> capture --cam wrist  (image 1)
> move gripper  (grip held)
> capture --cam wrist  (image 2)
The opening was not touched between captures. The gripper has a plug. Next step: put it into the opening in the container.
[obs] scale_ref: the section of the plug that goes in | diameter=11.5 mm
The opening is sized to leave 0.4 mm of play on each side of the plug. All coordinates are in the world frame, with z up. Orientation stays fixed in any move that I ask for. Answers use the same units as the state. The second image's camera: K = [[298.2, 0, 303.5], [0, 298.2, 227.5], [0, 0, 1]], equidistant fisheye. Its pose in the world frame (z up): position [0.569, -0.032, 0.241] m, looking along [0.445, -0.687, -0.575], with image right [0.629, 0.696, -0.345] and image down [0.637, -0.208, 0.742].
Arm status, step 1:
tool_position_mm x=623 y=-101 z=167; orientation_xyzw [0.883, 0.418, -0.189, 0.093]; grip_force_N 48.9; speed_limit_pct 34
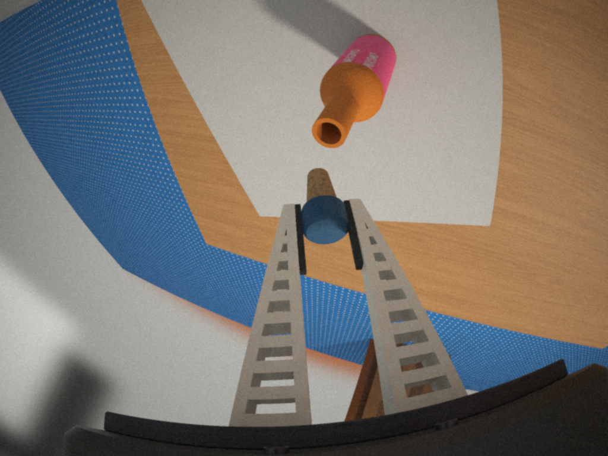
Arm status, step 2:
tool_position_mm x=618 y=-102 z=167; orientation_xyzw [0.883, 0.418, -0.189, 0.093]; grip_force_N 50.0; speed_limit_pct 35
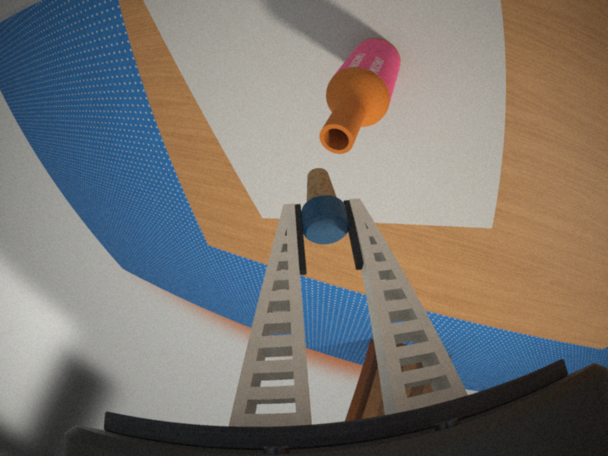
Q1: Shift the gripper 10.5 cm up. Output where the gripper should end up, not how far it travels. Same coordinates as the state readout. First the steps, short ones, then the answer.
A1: Now at x=618 y=-102 z=167
Move by x=0 y=0 z=105
x: 618 + 0 = 618
y: -102 + 0 = -102
z: 167 + 105 = 272
Final answer: x=618 y=-102 z=272
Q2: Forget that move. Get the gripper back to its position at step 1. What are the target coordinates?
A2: x=623 y=-101 z=167
